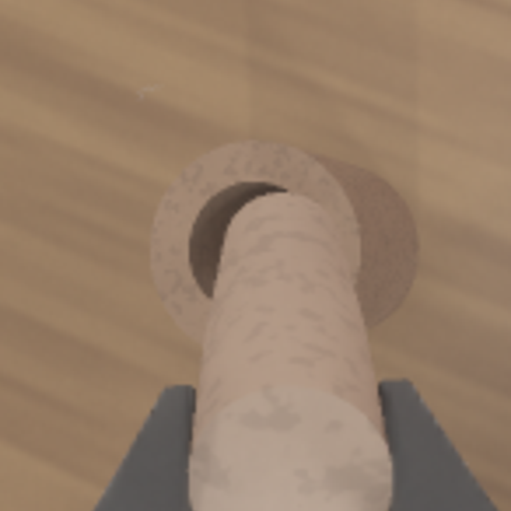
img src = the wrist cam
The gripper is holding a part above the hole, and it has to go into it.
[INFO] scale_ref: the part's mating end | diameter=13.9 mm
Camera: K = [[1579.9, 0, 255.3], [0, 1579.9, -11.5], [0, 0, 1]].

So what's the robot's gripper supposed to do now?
Tilt the part's tail end 12° to the left and 22° toward the top of the picture, pivoting on its leading end. Shift the part 5 mm to the left. Then push it straight in.
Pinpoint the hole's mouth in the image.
(253, 249)
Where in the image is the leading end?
(282, 247)
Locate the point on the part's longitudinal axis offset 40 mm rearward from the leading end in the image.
(289, 455)
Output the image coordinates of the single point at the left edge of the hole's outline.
(188, 249)
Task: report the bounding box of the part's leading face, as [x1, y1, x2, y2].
[224, 192, 340, 301]
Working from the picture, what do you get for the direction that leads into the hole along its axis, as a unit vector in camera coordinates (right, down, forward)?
[0.23, 0.16, 0.96]
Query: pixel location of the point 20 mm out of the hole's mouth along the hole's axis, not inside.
(203, 249)
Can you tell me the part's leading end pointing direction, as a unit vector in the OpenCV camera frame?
[0.00, -0.22, 0.97]
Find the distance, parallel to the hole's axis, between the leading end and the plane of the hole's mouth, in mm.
Hard to tell from nearly end-on: about 0 to 17 mm. A look from the side would settle it.
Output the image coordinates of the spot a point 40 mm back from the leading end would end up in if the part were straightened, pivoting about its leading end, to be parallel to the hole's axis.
(166, 247)
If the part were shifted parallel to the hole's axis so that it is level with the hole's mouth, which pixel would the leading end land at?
(300, 247)
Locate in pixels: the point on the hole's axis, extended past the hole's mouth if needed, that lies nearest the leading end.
(233, 249)
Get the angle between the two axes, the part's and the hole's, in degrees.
26°
